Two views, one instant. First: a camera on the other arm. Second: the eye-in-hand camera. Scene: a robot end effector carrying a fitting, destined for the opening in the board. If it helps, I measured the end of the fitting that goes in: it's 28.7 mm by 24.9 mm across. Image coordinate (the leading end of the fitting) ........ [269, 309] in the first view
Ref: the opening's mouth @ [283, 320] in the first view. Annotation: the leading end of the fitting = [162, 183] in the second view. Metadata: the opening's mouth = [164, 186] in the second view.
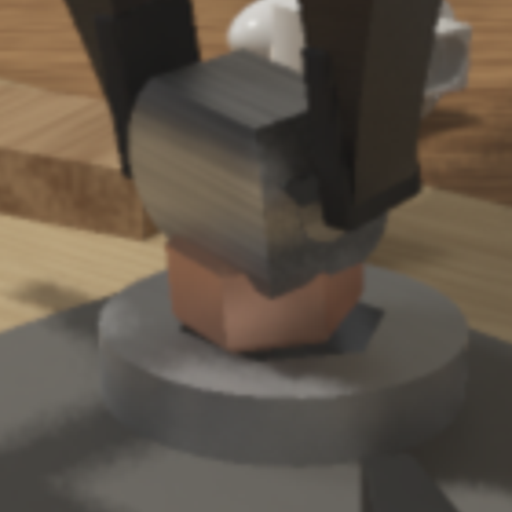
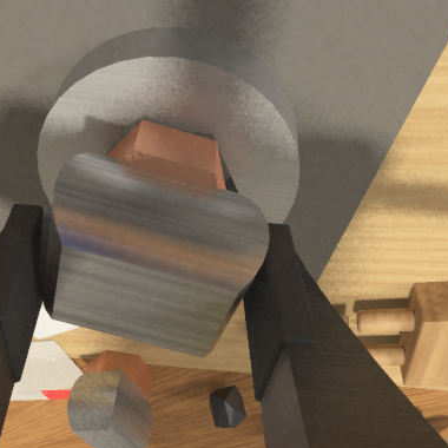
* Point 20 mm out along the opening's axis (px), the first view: [286, 194]
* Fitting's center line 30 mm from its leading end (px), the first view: [252, 123]
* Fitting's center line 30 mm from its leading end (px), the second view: [143, 282]
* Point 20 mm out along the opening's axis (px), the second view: [152, 256]
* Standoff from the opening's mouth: 2.8 mm
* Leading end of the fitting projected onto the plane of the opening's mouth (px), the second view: [164, 174]
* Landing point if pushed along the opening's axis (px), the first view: [269, 326]

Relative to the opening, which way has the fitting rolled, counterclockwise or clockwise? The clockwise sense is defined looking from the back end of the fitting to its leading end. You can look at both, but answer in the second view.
Clockwise

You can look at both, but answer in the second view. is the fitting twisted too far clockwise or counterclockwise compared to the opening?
clockwise

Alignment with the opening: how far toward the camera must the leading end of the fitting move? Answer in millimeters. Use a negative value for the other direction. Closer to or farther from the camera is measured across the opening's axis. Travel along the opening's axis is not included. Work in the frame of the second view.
-3.2

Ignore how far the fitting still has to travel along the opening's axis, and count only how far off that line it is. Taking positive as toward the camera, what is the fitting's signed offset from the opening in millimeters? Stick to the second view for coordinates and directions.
+3.2 mm

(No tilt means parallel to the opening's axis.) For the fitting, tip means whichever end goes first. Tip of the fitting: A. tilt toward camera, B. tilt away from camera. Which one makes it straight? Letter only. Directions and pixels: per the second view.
A

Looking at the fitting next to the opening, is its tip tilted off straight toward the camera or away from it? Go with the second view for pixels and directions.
Its tip is tilted off away from the camera.

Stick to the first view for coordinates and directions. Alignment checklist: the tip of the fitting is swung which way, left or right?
right
